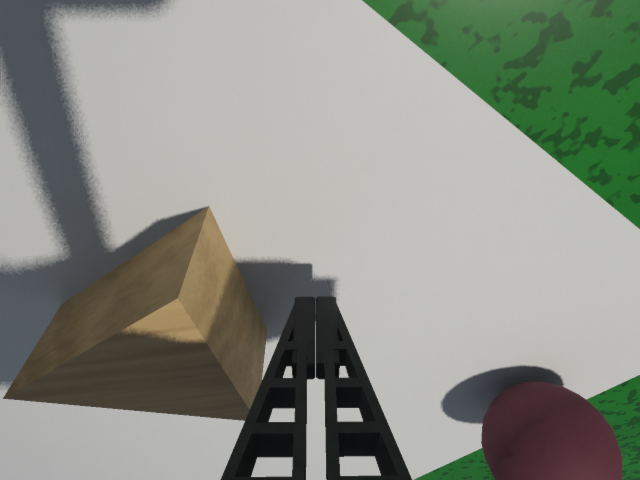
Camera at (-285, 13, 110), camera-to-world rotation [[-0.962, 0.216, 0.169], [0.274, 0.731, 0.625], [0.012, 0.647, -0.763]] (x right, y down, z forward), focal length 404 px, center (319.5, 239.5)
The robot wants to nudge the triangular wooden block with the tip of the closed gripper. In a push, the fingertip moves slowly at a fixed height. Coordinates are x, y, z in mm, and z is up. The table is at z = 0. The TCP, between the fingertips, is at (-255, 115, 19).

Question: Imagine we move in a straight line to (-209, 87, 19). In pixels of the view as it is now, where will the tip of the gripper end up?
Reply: (152, 276)

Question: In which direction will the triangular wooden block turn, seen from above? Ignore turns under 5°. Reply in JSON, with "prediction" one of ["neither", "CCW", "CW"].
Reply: {"prediction": "CCW"}

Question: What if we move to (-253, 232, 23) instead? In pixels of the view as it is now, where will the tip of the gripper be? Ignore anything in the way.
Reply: (375, 453)

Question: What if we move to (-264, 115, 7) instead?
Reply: (338, 273)
